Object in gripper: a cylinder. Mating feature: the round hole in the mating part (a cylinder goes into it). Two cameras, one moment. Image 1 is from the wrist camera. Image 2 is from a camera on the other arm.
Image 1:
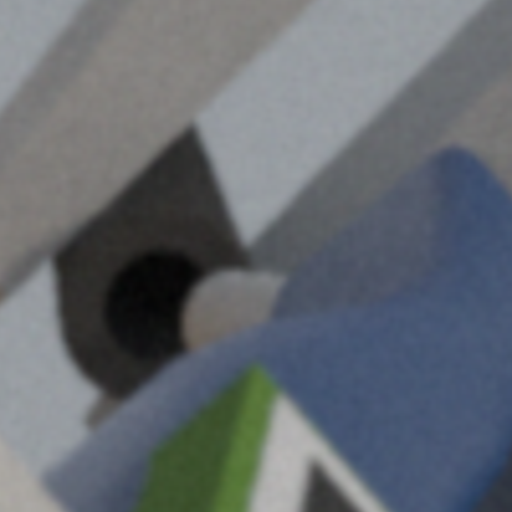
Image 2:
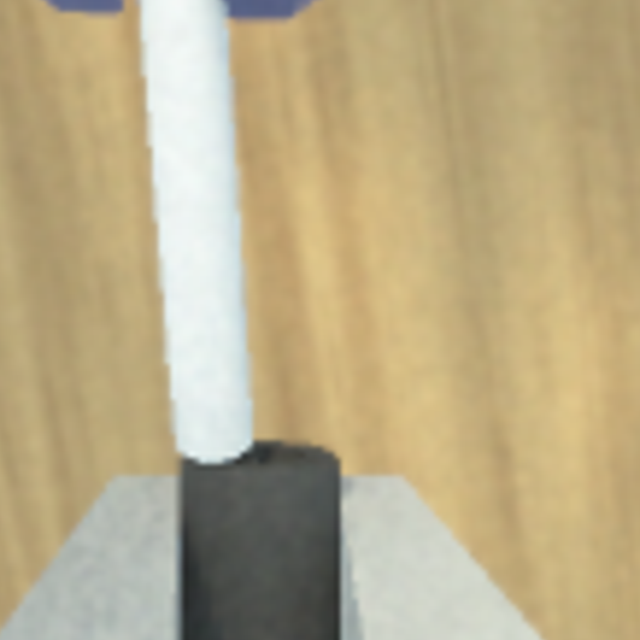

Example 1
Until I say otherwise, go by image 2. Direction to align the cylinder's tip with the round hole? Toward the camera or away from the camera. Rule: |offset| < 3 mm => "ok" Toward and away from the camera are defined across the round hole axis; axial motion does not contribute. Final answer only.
ok

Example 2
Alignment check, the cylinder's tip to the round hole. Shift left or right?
right

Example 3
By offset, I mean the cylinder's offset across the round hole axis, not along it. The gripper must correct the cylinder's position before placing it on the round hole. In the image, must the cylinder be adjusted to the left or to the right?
To the right

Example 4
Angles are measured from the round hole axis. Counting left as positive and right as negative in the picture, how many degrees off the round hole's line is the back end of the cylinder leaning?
3°

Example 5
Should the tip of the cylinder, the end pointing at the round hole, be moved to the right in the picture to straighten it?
No

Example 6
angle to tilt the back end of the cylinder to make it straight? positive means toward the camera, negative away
-19°

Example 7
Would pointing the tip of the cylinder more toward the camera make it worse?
No
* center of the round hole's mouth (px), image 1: [158, 305]
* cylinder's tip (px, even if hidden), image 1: [225, 321]
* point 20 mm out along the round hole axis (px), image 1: [181, 396]
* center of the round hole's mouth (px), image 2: [259, 454]
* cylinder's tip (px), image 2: [214, 447]
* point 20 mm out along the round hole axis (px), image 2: [260, 185]
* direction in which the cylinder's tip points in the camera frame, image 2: [0.06, 0.88, 0.47]
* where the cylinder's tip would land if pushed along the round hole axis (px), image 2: [214, 460]
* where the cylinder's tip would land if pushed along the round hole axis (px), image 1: [223, 317]

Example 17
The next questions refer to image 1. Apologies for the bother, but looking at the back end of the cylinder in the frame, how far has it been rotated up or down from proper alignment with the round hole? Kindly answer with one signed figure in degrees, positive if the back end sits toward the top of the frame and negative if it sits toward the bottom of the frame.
+10°
